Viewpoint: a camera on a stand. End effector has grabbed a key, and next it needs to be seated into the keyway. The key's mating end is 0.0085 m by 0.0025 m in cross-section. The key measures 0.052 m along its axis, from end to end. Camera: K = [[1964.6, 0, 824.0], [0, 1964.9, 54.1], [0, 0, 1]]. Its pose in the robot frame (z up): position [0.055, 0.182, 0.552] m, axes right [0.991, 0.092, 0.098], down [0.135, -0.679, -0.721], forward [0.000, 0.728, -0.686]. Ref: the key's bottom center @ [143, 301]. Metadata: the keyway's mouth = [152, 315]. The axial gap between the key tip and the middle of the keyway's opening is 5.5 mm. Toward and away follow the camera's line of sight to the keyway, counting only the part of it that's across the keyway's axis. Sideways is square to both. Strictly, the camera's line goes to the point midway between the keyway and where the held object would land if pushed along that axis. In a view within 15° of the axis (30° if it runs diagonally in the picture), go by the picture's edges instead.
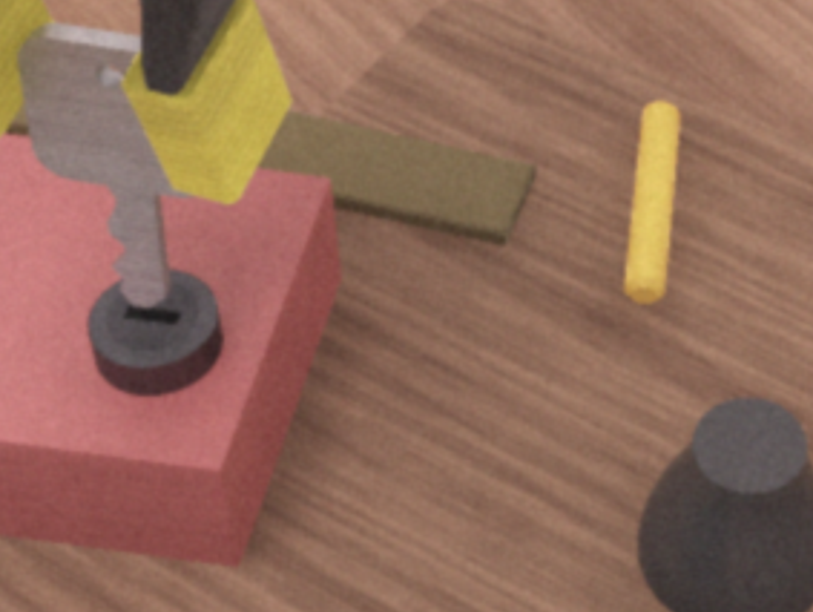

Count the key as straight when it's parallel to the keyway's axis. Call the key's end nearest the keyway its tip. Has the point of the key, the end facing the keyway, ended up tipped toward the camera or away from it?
Toward the camera
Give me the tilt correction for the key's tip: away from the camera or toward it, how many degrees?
Away from the camera, 5°
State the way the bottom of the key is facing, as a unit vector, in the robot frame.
[-0.01, -0.11, -0.99]
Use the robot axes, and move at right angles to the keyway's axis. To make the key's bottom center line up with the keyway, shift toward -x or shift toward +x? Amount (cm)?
+x, 0.01 cm
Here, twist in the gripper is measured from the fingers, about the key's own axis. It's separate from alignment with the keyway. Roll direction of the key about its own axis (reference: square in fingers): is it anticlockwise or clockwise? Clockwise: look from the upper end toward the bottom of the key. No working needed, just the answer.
anticlockwise
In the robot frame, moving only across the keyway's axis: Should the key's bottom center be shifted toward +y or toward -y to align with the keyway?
+y
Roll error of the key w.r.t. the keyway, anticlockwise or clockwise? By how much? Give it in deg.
clockwise, 2 degrees
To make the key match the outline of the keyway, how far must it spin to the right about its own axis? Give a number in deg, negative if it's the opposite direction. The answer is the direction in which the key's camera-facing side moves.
+2
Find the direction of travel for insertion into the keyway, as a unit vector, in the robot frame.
[0.00, 0.00, -1.00]
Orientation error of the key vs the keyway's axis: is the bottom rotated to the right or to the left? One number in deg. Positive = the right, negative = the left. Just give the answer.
-3
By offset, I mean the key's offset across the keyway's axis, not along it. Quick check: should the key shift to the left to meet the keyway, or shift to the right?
It should shift to the right.
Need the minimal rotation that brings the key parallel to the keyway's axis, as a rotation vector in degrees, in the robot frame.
[6, 0, 0]
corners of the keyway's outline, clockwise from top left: [128, 304], [182, 312], [176, 325], [122, 318]
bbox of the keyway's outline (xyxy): [122, 304, 182, 325]
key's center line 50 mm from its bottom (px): [111, 52]
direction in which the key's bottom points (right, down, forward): [-0.12, 0.79, 0.60]
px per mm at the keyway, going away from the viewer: 4.7
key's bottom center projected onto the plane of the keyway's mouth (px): [148, 322]
